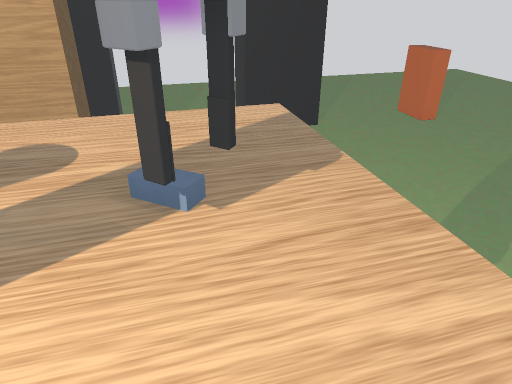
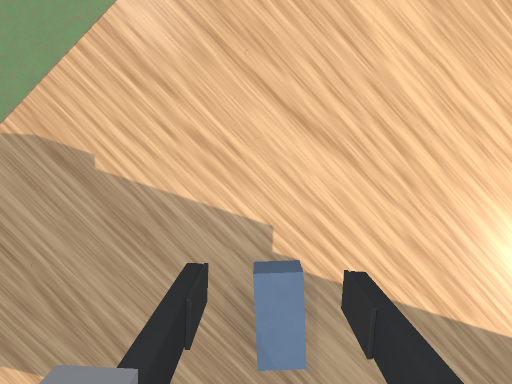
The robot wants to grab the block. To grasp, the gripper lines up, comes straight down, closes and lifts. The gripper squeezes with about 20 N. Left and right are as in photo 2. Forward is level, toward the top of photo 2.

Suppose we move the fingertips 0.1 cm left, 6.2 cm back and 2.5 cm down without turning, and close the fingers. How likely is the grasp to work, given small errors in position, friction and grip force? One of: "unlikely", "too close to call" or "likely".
too close to call
